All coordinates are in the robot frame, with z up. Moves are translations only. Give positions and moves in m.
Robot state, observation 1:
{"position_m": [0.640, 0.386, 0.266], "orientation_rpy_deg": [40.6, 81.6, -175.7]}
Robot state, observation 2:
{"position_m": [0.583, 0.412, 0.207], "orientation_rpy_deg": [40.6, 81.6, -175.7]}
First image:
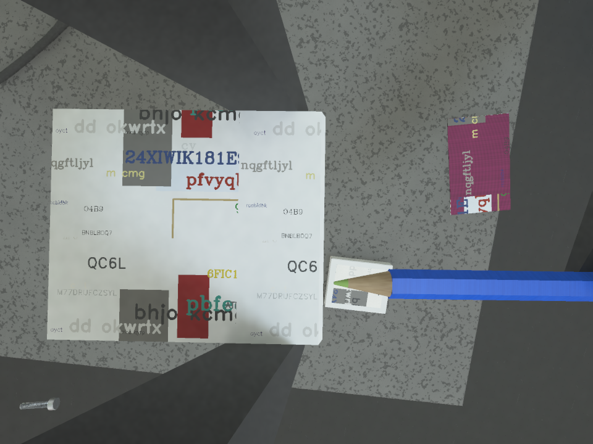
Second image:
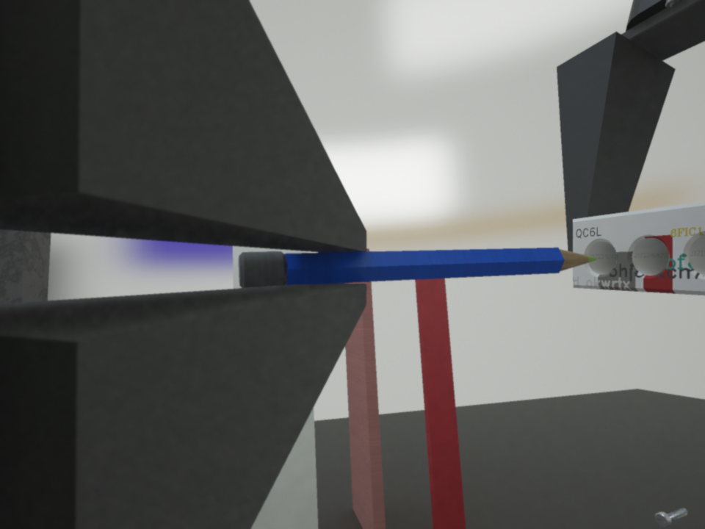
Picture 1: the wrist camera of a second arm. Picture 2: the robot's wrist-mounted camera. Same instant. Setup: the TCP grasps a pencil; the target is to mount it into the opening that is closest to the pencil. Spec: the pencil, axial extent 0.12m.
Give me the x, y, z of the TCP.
[0.583, 0.412, 0.207]
